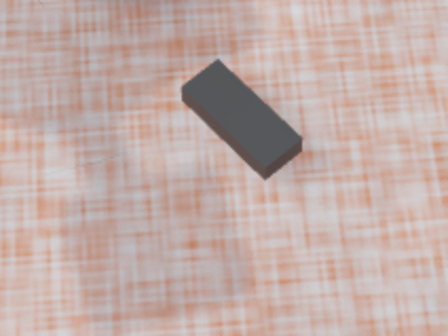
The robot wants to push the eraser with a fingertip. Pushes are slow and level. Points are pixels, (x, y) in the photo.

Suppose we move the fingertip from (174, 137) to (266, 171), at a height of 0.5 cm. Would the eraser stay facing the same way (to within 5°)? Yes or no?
No
